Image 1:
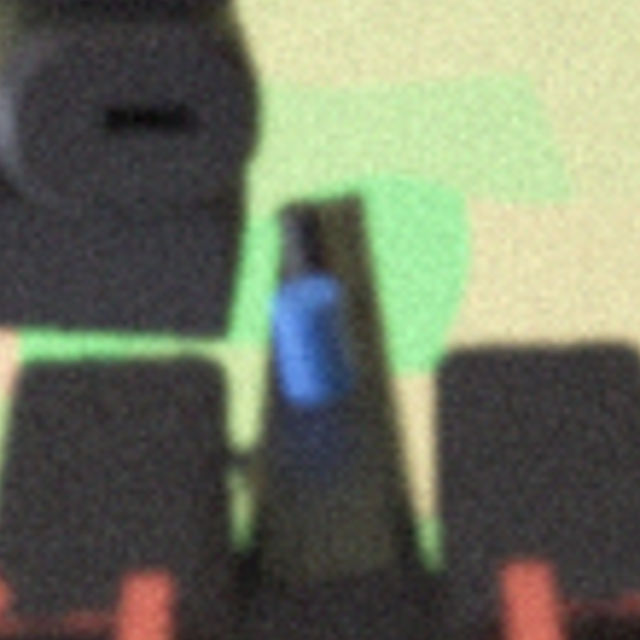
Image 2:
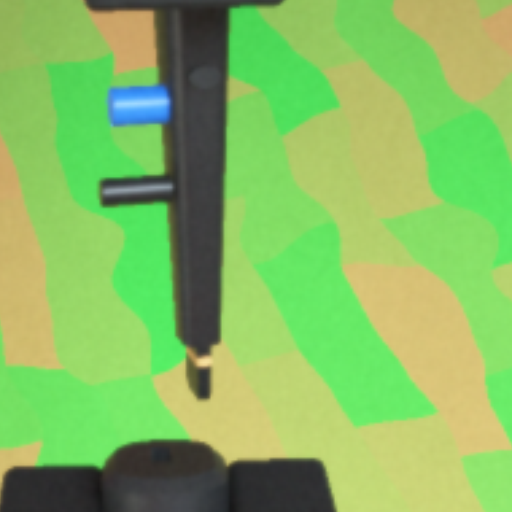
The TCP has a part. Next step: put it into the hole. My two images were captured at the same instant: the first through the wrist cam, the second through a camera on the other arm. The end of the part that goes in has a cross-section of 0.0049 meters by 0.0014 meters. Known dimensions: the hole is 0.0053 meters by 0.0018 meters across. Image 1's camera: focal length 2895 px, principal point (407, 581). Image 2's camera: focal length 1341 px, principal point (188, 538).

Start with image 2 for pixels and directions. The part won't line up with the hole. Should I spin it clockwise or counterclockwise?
Spin it 12° clockwise.

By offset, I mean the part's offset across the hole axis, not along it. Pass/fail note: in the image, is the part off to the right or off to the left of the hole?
Off to the right

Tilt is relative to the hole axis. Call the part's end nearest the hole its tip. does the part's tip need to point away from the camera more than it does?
no

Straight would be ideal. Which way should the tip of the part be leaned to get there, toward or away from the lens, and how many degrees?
Toward the lens, 7°

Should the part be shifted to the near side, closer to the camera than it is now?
Yes

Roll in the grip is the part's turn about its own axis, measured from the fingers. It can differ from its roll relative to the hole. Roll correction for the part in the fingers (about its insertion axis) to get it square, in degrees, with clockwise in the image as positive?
9°

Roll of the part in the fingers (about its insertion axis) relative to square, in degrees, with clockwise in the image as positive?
-9°

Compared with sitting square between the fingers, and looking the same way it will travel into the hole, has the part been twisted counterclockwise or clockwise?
counterclockwise
